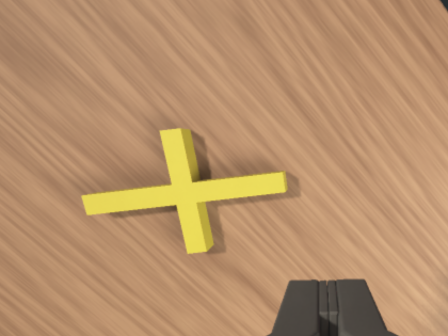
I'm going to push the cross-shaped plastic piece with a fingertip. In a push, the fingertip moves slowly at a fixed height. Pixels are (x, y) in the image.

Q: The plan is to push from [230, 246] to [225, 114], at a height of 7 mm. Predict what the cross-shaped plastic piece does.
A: It slides, and turns counterclockwise by about 45° (seen from above).

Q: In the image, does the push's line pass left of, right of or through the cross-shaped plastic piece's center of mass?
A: Right of it

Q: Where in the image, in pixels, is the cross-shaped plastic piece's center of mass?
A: [188, 192]

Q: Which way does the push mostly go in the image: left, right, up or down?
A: up
